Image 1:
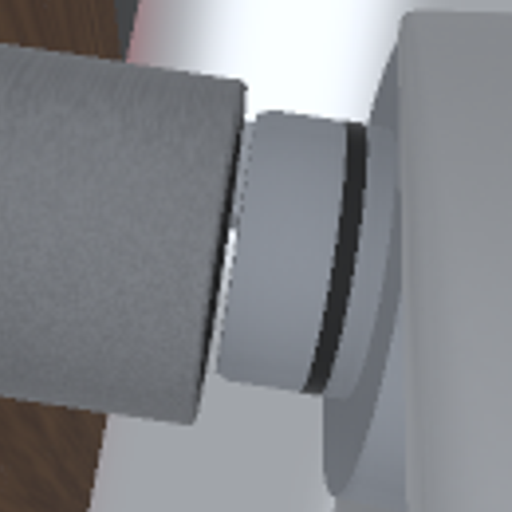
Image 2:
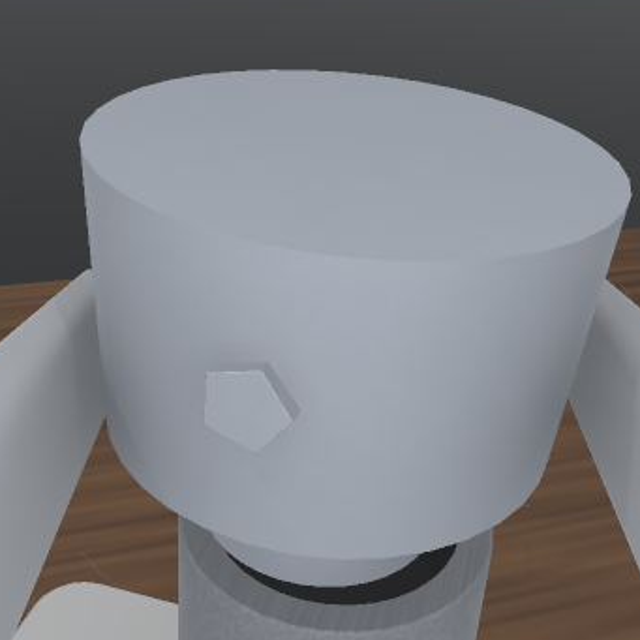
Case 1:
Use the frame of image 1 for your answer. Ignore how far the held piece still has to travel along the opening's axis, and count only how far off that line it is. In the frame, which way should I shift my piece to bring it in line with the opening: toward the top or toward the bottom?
bottom

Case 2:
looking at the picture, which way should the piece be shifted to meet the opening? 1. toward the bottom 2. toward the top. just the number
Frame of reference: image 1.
1

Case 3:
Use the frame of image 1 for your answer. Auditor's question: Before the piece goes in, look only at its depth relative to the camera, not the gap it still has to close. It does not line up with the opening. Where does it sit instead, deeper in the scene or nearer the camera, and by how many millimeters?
Nearer the camera, 1.8 mm
